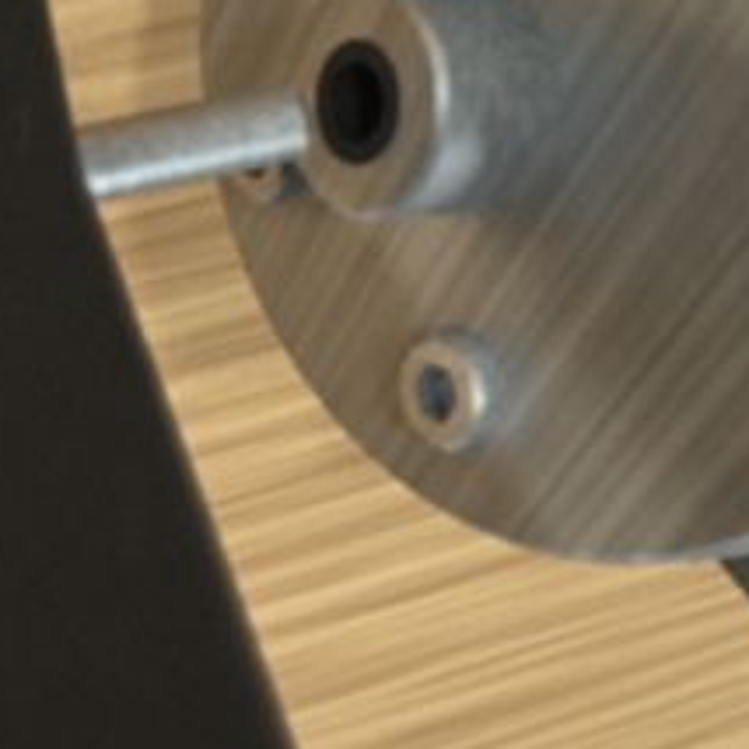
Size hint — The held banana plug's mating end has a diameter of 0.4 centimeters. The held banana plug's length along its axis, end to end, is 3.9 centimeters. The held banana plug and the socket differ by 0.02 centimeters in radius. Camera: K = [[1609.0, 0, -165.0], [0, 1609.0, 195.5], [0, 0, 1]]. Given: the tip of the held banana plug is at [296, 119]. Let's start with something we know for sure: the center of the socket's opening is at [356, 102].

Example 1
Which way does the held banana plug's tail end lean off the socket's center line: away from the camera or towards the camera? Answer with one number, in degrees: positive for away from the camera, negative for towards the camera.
9
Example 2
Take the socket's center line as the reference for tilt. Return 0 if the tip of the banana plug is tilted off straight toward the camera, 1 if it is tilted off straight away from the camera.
0
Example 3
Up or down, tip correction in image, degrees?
Down 10°
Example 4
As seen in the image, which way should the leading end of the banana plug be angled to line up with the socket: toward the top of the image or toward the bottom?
bottom
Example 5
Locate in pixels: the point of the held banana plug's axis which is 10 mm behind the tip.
[116, 158]
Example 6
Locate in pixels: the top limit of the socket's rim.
[356, 60]
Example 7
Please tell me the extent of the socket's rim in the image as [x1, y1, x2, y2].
[329, 60, 385, 143]
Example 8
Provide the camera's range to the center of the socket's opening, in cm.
8.7 cm
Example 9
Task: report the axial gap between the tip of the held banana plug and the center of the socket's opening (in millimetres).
3.4
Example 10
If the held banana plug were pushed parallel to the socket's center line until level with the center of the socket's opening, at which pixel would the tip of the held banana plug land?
[350, 117]
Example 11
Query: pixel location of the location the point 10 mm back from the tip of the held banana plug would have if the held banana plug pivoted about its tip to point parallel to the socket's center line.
[127, 123]
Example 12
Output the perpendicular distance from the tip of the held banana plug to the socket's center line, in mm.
0.9
